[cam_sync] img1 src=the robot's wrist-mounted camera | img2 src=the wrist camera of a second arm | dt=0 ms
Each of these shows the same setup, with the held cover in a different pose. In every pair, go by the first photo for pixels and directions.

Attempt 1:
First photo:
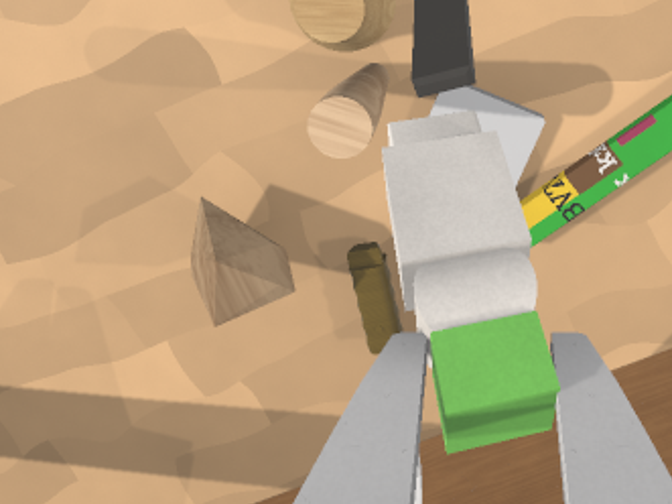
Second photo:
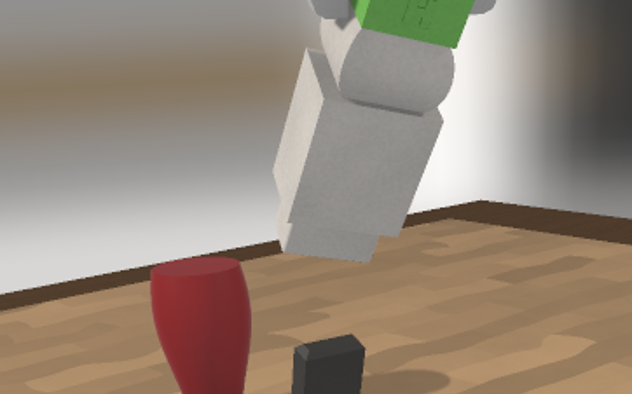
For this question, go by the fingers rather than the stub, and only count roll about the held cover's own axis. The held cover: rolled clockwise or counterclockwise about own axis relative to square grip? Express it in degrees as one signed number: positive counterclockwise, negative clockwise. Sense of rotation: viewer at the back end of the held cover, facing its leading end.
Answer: -1.8

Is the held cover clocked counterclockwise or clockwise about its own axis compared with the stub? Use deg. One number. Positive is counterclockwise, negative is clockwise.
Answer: -14.4

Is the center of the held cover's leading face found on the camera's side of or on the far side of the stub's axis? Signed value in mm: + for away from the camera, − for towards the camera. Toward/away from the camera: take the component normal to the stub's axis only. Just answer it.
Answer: -3.0

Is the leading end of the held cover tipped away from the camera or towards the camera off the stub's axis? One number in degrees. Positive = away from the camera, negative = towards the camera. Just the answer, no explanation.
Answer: -10.6
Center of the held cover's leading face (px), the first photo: (432, 131)
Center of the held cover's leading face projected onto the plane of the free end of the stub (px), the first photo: (432, 75)
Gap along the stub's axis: 24.0 mm

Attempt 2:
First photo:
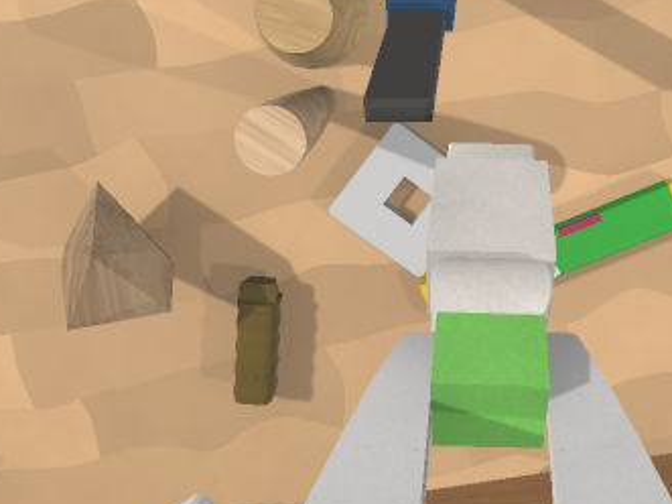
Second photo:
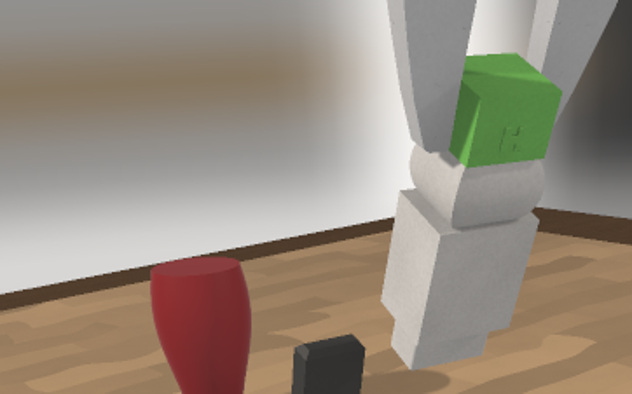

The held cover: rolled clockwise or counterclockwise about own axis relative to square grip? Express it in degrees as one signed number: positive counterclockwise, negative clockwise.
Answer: -1.6

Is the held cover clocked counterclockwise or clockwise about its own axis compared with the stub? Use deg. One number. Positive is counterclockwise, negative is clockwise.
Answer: -1.6

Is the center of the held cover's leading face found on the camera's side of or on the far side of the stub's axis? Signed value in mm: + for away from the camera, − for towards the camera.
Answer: 10.0

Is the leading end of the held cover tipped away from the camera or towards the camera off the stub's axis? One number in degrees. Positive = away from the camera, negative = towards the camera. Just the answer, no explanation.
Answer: -4.9
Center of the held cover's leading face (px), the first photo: (490, 160)
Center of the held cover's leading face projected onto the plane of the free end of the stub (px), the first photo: (490, 159)
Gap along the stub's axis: 0.6 mm

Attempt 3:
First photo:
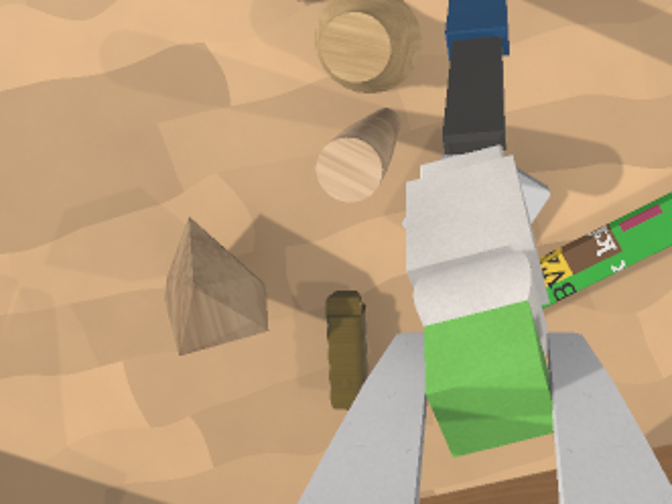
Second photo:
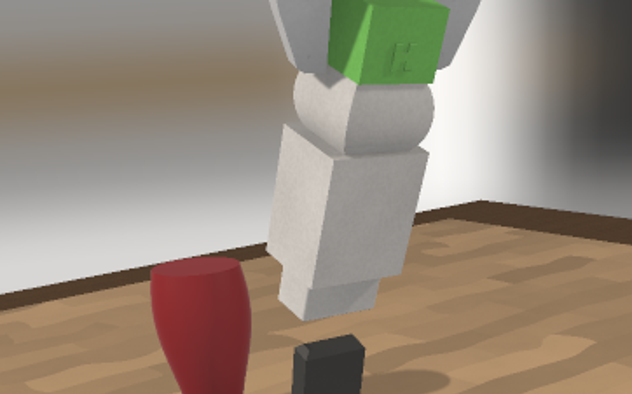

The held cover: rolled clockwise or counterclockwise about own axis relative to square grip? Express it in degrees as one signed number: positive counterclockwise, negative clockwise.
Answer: 13.5

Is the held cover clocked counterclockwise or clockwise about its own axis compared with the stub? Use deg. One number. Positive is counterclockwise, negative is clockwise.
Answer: 7.4

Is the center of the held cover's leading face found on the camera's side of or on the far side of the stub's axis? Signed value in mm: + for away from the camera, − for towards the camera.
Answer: 0.3

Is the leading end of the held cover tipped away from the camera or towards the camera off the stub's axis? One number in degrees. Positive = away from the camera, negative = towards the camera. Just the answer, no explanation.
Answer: 0.0
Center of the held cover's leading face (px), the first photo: (465, 171)
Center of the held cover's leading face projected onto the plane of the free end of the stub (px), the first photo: (466, 147)
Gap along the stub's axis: 10.7 mm
